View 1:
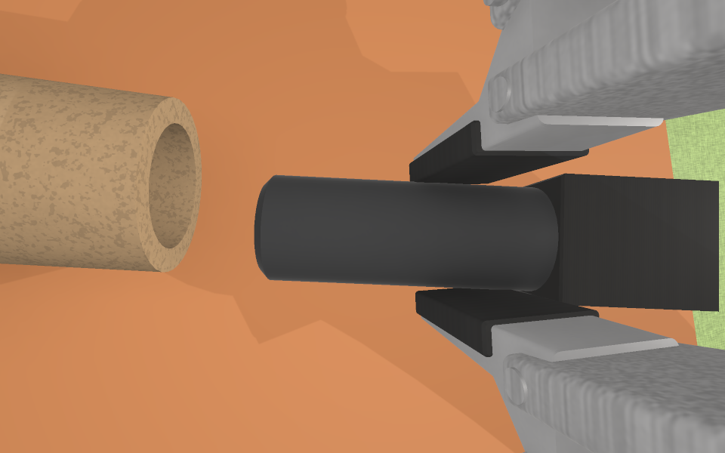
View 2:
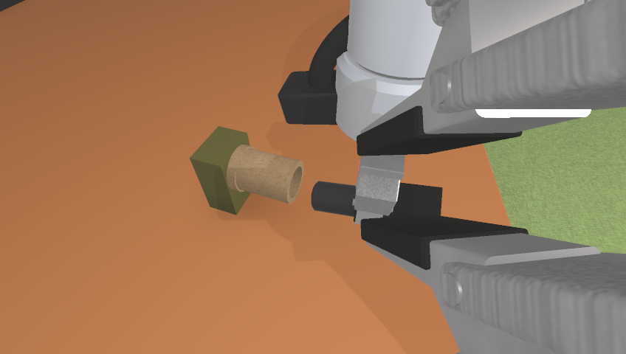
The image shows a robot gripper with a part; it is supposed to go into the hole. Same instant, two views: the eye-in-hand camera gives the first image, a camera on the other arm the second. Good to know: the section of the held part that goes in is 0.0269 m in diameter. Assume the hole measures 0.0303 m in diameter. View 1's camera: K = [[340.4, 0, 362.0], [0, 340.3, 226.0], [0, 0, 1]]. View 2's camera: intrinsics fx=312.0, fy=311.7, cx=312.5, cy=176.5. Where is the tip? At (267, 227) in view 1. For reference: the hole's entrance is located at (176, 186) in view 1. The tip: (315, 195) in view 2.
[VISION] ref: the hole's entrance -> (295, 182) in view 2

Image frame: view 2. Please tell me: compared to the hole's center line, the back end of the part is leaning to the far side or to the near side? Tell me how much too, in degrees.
near side, 6°

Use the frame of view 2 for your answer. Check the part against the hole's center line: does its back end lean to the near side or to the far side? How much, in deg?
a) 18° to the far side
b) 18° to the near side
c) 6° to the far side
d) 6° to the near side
d
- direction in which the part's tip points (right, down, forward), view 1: [-1.00, -0.05, -0.02]
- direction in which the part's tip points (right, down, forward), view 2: [-0.94, -0.12, 0.33]
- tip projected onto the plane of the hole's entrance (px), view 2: (292, 189)

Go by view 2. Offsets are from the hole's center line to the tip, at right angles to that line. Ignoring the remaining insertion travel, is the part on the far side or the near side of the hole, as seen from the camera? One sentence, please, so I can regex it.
It is on the near side.

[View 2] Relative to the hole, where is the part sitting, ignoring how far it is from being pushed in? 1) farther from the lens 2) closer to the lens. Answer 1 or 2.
2
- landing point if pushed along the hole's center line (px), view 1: (174, 219)

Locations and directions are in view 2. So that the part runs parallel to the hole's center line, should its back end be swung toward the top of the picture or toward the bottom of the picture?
down

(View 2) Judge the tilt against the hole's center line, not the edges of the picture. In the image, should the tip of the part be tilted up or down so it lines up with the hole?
up
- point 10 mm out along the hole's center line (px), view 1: (219, 191)

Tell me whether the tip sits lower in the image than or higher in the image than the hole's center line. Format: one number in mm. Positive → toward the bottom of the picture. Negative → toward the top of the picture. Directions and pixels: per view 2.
7

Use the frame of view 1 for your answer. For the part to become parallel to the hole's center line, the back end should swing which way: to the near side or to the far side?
far side
